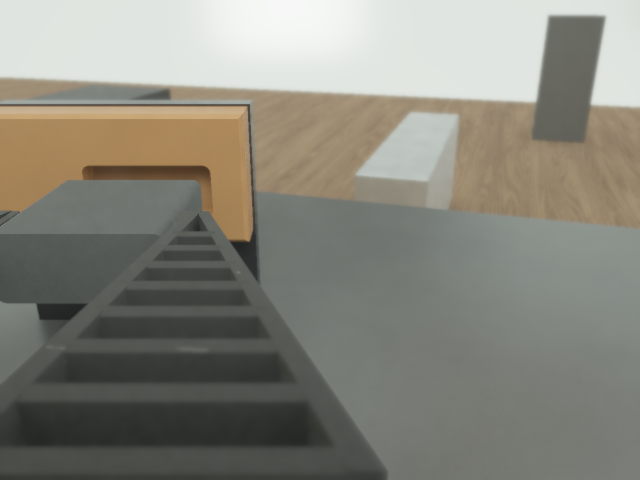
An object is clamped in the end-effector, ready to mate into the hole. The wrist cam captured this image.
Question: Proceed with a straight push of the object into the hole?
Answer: Yes. It's lined up and straight, so push it straight in.
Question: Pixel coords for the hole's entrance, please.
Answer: (148, 192)
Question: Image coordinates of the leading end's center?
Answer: (134, 208)
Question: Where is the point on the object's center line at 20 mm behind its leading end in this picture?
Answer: (109, 235)
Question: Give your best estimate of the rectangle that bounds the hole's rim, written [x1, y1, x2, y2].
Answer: [80, 165, 213, 218]
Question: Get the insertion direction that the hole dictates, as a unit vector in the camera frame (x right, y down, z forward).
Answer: [0.00, -0.39, 0.92]
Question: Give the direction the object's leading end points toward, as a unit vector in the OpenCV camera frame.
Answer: [0.00, -0.37, 0.93]
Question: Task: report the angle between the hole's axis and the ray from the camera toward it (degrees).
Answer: 24
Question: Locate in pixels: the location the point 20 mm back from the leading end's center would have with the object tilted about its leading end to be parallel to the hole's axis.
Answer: (109, 236)
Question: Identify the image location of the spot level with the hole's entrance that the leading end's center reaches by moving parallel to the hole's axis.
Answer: (148, 192)
